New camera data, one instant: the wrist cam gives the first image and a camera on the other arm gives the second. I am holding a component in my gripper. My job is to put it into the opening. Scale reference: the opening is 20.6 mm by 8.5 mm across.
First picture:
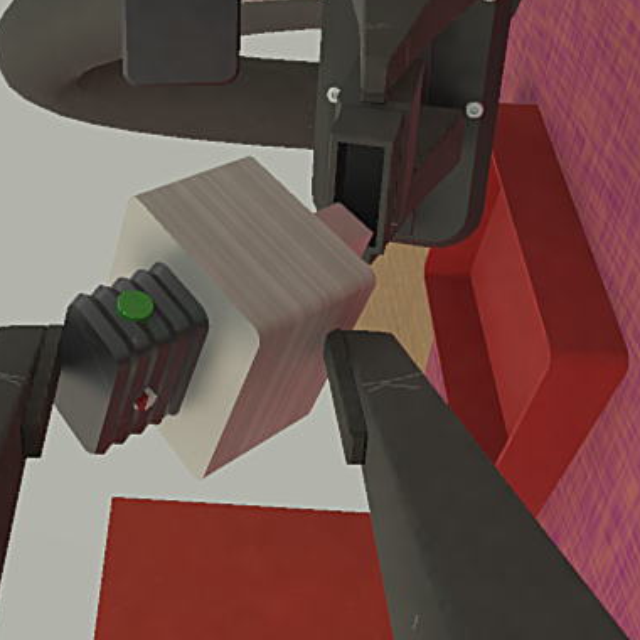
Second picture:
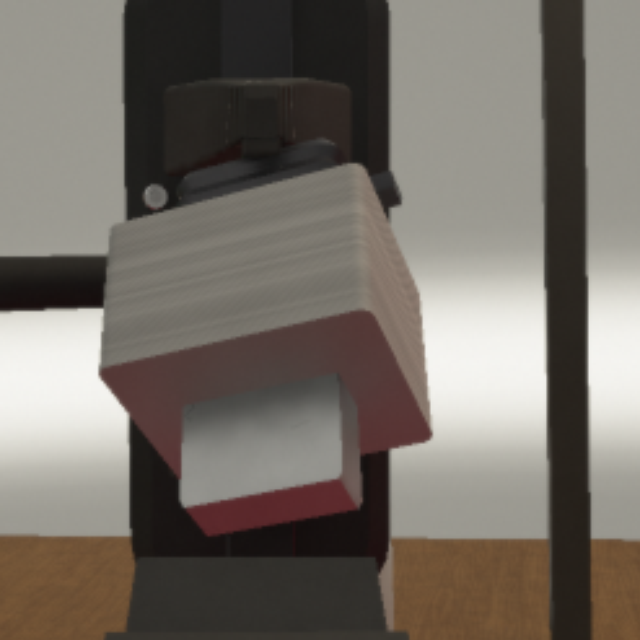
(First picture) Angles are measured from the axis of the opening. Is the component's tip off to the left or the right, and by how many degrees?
The right, 31°
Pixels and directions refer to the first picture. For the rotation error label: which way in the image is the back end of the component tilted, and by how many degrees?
Left, 31°
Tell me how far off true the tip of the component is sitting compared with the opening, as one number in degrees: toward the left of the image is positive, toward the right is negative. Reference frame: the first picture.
-31°
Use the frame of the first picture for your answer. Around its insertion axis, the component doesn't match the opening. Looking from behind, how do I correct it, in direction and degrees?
Counter-clockwise by 20°
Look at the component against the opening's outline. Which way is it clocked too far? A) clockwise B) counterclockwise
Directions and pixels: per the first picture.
A
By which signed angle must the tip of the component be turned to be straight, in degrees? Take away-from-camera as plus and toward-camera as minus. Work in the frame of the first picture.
+8°
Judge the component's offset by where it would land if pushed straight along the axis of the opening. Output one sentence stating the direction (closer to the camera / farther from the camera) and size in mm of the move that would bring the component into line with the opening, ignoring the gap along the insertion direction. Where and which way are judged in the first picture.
Move it 1.8 mm closer to the camera.
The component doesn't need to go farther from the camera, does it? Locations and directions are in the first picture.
No, it doesn't.
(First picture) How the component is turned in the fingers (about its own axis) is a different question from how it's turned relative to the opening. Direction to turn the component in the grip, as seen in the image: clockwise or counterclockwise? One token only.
counterclockwise
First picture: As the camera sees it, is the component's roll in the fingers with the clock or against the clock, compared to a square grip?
with the clock
